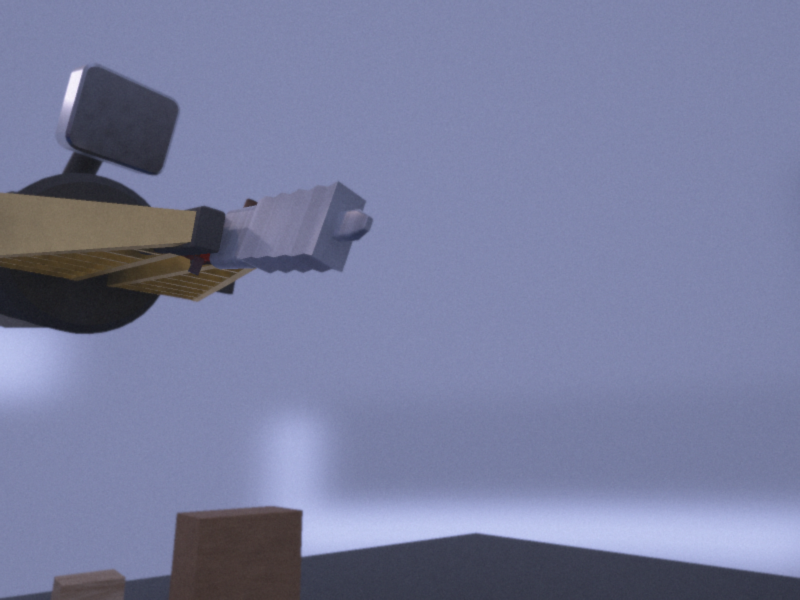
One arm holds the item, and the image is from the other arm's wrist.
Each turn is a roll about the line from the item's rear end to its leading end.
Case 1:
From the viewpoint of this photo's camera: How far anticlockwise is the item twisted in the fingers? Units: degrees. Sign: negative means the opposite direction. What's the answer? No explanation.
-12
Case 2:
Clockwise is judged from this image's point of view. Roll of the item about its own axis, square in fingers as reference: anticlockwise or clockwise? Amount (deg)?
clockwise, 12°
